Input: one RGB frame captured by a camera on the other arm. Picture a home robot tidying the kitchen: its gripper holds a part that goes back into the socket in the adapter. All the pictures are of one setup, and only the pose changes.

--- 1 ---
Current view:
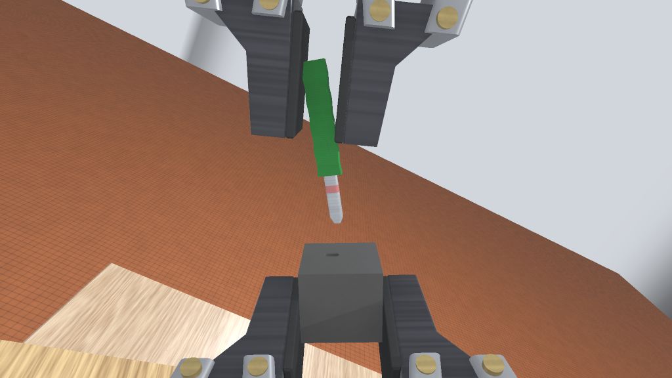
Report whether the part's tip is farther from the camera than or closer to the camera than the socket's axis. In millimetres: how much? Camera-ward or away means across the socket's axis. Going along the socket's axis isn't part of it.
1.1 mm closer

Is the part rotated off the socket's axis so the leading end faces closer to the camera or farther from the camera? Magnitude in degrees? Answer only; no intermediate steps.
0 degrees

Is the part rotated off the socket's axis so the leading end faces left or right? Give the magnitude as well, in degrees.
7 degrees right

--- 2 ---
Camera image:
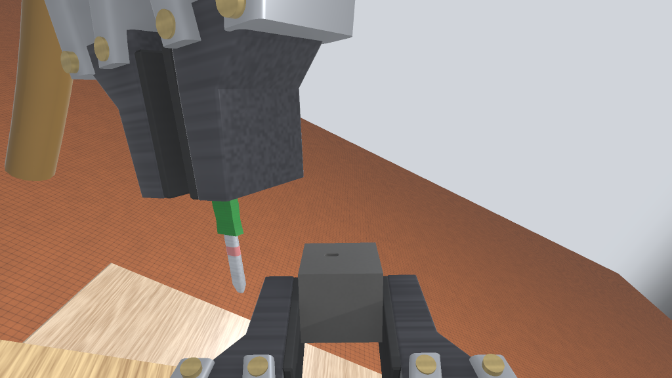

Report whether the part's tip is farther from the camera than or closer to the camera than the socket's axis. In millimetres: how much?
22.1 mm closer

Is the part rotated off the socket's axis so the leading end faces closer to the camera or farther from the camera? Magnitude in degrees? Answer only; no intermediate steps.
4 degrees closer

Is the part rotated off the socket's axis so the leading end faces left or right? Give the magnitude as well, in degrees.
5 degrees right

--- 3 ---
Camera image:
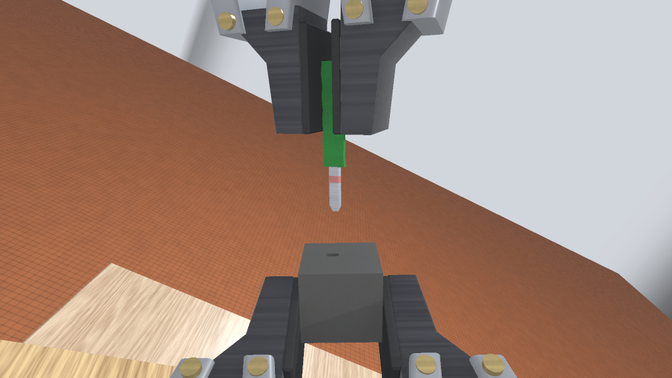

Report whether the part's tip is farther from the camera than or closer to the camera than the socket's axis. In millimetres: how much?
9.7 mm farther

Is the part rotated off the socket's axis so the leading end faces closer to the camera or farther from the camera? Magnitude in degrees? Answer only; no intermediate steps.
0 degrees

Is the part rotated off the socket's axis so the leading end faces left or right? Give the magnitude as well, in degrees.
0 degrees

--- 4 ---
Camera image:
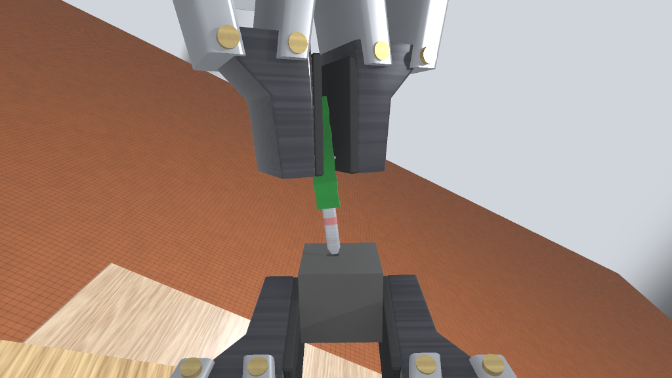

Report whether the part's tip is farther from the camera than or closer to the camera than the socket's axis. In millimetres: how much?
1.1 mm closer

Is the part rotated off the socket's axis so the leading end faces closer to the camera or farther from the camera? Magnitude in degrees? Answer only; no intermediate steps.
0 degrees

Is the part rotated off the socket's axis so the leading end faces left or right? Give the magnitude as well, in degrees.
6 degrees right
